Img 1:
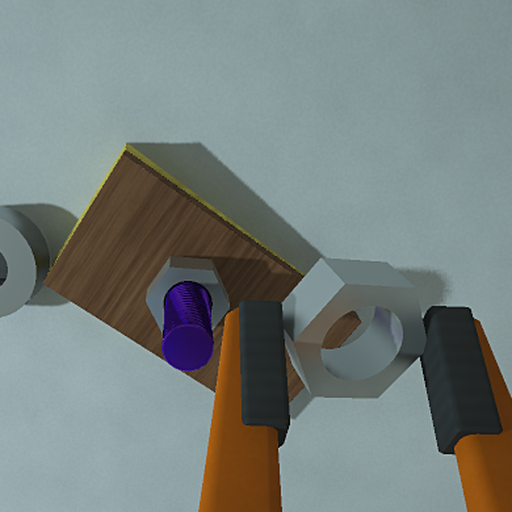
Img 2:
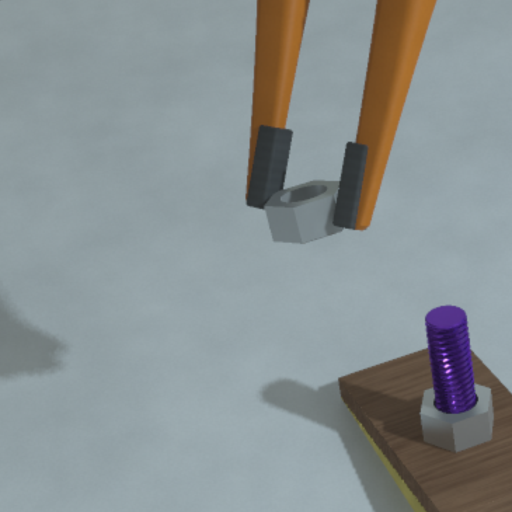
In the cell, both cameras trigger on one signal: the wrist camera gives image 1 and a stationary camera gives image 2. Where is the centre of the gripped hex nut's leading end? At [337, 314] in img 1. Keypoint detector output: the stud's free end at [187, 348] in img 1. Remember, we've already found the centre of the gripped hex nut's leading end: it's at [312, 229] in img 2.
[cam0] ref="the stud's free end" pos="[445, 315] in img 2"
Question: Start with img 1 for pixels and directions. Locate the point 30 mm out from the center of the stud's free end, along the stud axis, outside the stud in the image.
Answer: [187, 414]
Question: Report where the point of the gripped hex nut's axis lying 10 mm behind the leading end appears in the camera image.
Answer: [361, 344]
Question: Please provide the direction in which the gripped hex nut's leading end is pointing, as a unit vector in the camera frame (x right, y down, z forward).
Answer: [-0.15, -0.54, 0.83]
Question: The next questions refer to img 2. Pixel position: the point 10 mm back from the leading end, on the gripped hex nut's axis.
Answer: [304, 194]
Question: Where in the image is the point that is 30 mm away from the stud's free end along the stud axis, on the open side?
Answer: [433, 220]
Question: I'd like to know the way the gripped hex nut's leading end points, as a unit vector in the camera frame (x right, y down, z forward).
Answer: [0.22, 0.93, 0.29]
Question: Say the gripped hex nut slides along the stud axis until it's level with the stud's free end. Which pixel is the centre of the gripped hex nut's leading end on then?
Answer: [330, 337]
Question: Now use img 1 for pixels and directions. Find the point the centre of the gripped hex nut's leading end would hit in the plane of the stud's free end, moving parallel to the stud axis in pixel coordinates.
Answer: [305, 255]
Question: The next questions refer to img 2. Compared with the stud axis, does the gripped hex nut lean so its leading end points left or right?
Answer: Right
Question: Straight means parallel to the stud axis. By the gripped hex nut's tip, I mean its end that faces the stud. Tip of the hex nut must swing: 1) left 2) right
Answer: 1
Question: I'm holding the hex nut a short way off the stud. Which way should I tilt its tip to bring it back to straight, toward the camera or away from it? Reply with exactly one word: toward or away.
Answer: away
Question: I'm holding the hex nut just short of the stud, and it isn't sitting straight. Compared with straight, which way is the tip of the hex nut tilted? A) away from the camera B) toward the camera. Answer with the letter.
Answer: B
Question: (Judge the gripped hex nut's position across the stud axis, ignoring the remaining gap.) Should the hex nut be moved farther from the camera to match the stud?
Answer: Yes
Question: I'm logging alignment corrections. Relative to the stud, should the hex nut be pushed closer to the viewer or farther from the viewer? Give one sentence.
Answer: It should be pushed farther from the viewer.
